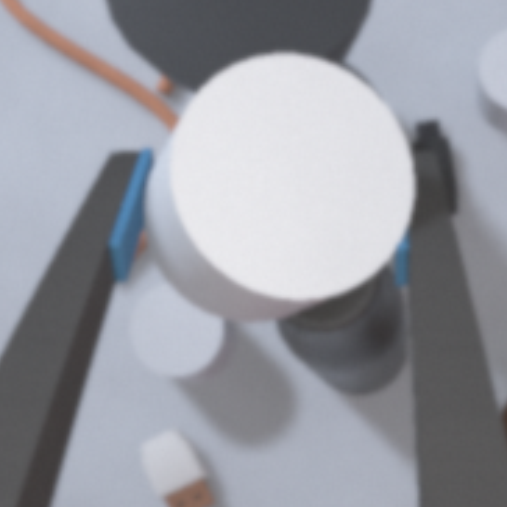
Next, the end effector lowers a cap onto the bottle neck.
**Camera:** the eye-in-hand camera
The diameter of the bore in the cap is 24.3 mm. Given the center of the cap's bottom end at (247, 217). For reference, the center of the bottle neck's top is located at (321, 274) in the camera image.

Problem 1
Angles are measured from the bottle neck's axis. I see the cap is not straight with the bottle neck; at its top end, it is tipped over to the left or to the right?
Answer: It is tipped to the right.

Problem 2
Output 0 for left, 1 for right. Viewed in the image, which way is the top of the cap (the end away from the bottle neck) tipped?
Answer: 1

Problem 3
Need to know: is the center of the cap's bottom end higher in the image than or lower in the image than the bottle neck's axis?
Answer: Lower

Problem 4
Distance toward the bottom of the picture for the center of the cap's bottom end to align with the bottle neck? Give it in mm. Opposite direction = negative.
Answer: -4.3

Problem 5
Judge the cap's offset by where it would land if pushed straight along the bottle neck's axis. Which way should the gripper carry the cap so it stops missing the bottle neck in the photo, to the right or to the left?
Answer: It should carry it to the right.

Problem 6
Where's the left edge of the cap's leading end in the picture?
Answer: (142, 208)

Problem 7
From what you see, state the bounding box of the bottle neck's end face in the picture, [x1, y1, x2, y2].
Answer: [266, 220, 377, 329]

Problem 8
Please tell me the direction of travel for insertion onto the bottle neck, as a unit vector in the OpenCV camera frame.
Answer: [0.05, 0.32, 0.95]

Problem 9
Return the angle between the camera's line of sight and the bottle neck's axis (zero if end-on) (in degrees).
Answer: 11

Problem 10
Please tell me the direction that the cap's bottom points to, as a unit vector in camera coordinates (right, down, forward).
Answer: [-0.33, 0.28, 0.90]

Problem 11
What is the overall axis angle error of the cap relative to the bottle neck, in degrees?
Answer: 22
